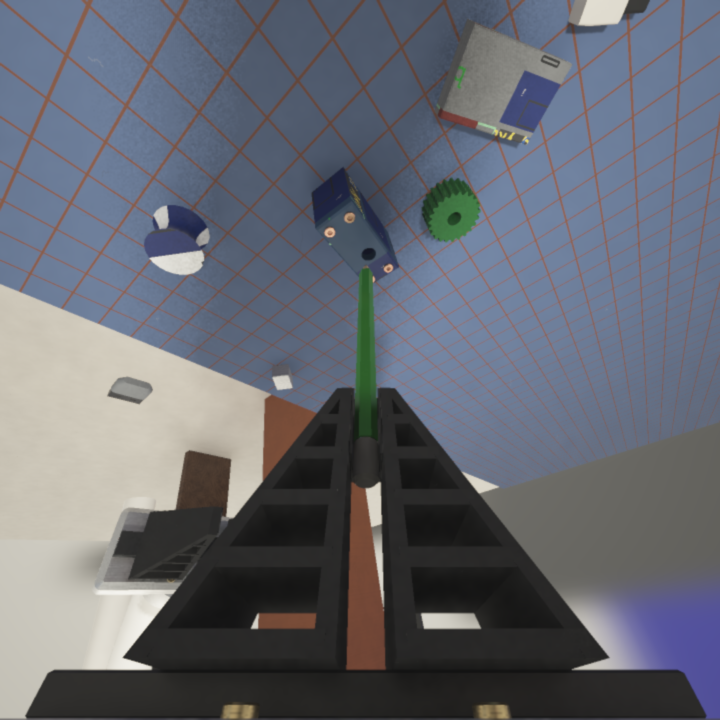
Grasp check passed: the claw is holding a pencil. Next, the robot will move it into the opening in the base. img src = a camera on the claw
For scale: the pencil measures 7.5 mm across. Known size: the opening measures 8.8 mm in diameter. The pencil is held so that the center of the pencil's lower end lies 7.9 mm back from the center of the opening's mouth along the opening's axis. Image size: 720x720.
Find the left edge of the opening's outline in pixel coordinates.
(361, 256)

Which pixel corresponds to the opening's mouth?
(368, 254)

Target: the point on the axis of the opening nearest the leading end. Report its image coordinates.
(370, 262)

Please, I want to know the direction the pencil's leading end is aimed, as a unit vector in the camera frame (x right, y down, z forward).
[0.00, -0.68, 0.74]

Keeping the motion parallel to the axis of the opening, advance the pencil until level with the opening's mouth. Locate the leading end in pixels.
(363, 256)

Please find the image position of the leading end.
(365, 265)

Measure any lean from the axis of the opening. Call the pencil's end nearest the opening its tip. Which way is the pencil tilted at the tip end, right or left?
Right

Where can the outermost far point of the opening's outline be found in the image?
(370, 260)

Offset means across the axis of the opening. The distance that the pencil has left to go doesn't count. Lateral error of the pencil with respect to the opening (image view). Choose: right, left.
Left

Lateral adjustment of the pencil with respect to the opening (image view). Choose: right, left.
Right

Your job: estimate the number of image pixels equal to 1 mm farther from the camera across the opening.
1.4

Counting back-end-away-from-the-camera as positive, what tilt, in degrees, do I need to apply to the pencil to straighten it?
14 degrees

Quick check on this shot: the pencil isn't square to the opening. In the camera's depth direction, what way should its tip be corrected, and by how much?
Toward the camera, 14°

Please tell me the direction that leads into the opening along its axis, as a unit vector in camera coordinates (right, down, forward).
[-0.15, -0.81, 0.57]
